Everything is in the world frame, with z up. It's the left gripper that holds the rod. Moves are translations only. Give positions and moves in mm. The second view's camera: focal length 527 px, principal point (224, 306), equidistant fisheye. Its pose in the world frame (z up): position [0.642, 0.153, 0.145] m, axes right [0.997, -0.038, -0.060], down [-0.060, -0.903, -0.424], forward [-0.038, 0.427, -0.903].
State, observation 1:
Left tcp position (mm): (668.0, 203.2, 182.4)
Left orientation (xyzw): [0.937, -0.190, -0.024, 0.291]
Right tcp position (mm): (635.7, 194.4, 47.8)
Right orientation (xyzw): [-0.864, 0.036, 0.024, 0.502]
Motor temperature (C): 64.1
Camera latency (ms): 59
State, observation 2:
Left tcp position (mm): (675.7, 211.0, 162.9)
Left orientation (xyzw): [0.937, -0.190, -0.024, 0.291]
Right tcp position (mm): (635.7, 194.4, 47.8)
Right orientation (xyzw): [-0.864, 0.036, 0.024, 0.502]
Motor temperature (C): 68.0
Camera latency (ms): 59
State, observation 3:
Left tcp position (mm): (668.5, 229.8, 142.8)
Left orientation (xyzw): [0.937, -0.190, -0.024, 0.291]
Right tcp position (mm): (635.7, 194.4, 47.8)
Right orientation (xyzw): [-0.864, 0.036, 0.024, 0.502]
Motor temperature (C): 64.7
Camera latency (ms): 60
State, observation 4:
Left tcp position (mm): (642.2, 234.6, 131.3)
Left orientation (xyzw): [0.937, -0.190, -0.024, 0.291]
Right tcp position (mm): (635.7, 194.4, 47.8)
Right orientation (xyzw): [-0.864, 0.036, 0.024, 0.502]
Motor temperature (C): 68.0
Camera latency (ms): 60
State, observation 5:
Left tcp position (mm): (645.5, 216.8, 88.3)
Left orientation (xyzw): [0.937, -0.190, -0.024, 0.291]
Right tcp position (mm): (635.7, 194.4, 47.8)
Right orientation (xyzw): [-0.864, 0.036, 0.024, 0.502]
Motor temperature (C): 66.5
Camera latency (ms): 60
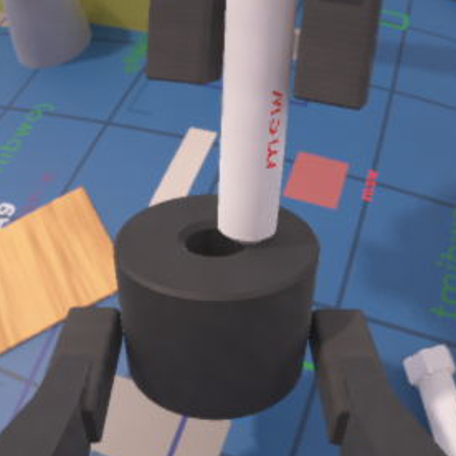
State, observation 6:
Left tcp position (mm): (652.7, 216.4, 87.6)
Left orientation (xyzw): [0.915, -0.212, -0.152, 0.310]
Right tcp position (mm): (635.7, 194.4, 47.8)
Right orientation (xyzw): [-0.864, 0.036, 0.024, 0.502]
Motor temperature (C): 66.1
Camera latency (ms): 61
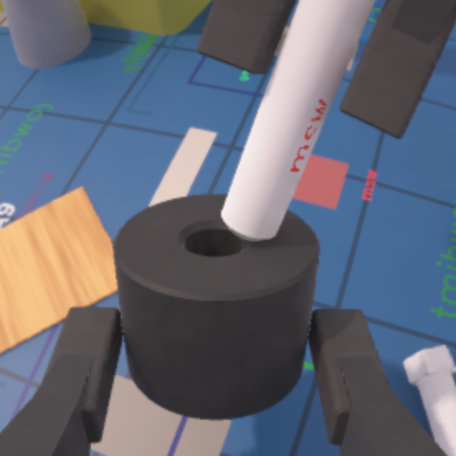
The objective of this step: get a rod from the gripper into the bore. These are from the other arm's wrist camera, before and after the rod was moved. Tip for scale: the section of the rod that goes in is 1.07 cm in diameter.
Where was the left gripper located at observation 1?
(668.0, 203.2, 182.4)
